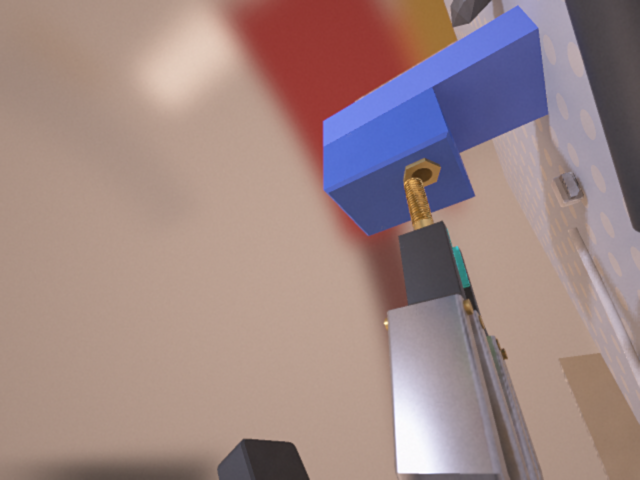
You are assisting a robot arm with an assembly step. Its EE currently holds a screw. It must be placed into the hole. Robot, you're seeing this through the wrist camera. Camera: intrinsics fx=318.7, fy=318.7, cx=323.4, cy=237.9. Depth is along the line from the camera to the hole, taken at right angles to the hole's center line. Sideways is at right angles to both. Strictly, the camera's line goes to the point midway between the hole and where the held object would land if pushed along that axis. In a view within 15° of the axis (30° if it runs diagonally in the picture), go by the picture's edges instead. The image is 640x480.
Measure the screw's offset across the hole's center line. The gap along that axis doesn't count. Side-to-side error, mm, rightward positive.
-5 mm
